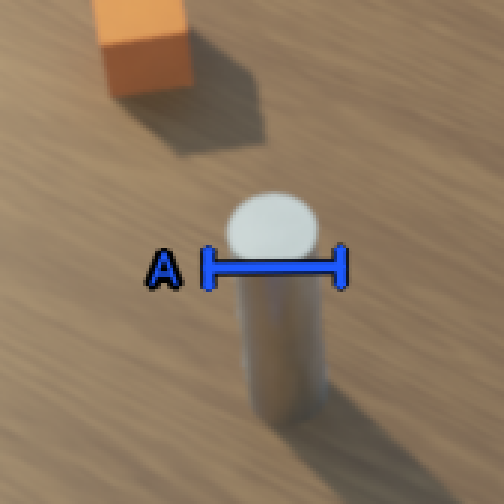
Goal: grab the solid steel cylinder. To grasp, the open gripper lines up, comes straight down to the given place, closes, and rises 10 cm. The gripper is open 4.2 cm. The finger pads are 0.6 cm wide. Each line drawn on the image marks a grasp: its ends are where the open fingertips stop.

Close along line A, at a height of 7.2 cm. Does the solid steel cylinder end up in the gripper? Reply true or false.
true
